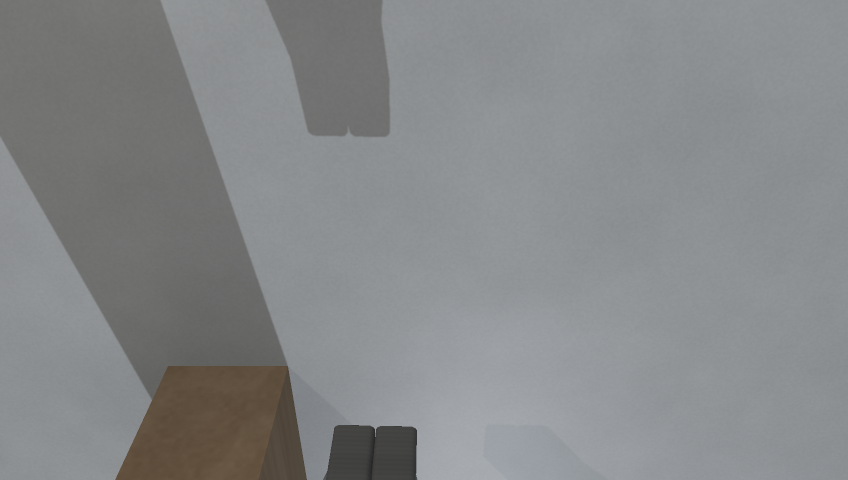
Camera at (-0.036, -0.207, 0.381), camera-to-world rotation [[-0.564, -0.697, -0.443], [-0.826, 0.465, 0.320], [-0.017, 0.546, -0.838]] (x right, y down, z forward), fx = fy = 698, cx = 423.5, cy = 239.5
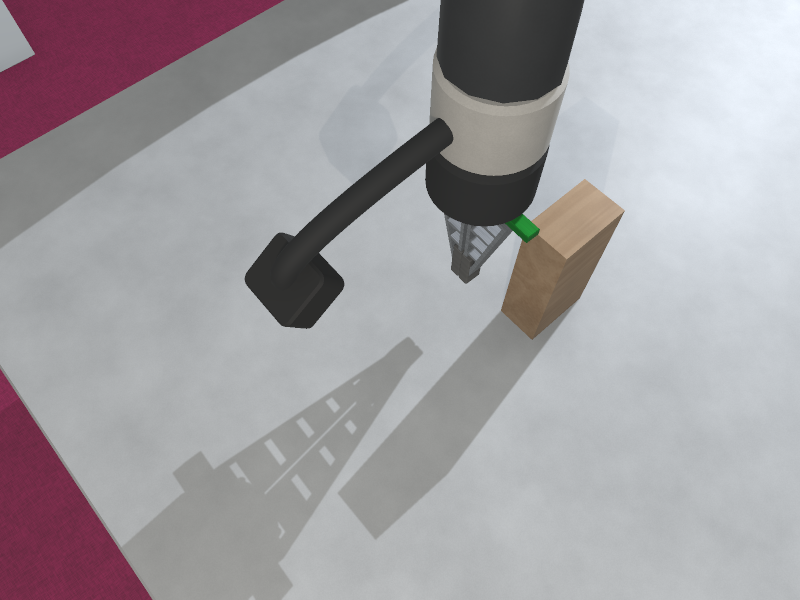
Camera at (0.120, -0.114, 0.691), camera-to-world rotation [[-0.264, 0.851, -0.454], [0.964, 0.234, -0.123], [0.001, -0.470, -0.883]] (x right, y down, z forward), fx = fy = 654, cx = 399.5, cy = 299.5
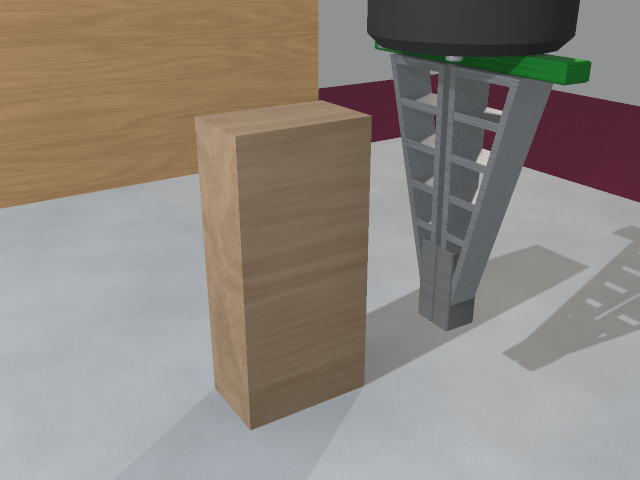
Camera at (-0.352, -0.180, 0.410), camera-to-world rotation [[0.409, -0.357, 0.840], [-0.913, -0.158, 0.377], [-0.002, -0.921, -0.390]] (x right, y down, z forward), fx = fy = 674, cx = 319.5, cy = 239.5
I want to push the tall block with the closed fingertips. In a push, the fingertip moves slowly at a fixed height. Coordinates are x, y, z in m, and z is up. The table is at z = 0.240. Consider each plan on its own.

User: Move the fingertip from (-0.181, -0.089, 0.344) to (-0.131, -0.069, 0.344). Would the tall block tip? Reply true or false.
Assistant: true

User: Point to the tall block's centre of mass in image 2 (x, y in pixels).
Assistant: (556, 265)

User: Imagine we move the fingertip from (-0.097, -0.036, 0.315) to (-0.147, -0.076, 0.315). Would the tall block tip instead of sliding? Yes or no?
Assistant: Yes
